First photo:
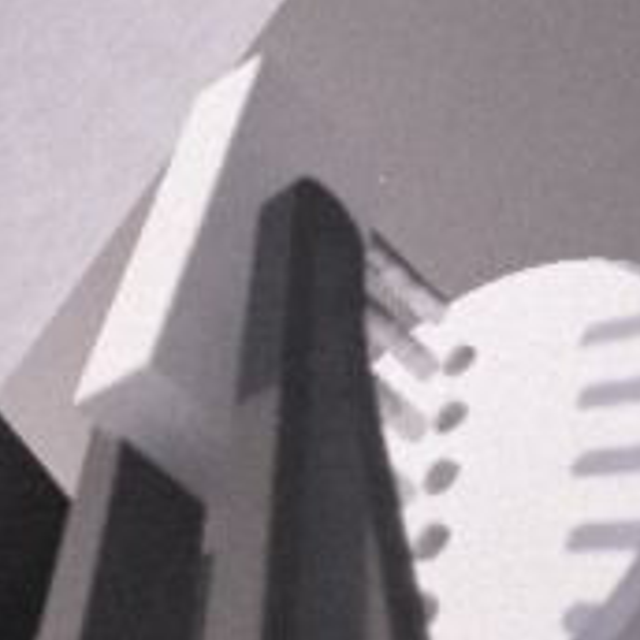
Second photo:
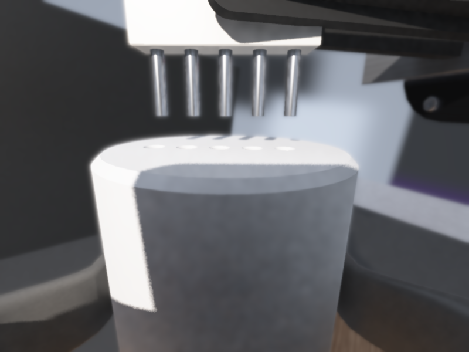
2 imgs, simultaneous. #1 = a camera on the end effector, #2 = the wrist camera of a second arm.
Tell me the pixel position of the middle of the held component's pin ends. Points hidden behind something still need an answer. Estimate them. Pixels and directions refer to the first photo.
(417, 431)

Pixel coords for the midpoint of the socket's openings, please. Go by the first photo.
(441, 475)

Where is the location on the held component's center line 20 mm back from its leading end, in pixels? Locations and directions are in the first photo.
(276, 302)

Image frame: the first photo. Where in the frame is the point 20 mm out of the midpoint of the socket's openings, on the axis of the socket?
(307, 355)

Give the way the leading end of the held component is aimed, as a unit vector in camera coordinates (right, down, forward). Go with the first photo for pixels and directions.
[0.65, 0.64, 0.41]

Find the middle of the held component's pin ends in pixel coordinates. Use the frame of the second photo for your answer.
(225, 116)

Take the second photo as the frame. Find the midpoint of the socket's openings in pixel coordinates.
(219, 147)

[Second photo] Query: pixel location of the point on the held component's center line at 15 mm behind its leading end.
(225, 49)

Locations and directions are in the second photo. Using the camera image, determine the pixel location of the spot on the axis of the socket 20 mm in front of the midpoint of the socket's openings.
(218, 58)

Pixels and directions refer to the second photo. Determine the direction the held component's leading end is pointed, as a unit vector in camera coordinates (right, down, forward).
[-0.01, 0.96, 0.27]

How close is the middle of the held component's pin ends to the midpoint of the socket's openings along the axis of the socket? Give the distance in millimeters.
7.4 mm

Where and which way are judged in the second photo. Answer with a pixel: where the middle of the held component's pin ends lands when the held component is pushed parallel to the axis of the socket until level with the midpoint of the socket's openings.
(225, 145)

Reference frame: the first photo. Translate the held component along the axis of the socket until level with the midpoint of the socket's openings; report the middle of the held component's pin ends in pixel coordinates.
(466, 475)

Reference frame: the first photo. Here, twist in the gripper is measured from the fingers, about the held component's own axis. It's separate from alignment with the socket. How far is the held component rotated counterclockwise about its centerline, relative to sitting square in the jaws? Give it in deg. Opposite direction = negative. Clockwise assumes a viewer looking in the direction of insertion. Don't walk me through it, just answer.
-12

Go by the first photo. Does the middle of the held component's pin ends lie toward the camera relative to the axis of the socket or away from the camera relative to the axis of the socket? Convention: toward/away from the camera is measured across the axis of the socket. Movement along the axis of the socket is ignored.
Toward

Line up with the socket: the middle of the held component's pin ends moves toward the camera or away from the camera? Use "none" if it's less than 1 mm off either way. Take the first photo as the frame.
Away

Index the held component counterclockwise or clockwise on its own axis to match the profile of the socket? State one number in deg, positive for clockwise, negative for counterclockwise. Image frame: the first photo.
0

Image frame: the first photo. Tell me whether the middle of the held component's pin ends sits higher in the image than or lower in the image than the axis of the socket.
Higher

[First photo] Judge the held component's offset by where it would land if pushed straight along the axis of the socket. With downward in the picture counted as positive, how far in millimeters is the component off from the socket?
-1.6 mm
